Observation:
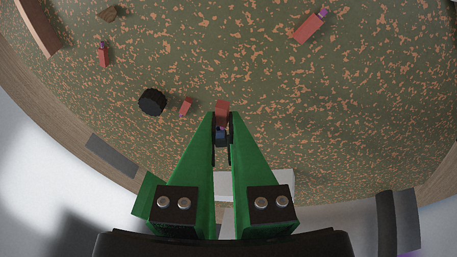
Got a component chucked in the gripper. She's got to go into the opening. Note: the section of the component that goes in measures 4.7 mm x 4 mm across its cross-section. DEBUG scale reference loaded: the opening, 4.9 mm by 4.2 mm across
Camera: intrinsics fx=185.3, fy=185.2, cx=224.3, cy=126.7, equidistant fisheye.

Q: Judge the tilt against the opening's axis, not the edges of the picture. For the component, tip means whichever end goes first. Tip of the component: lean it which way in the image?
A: Right
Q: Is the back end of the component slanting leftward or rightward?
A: It slants rightward.
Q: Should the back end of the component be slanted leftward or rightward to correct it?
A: It should be slanted leftward.
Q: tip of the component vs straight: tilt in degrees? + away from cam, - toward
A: +6°
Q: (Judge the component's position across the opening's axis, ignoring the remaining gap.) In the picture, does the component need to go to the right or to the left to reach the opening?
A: It needs to go to the left.
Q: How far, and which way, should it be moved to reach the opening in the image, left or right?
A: 3.3 mm left
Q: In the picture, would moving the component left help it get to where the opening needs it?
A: Yes
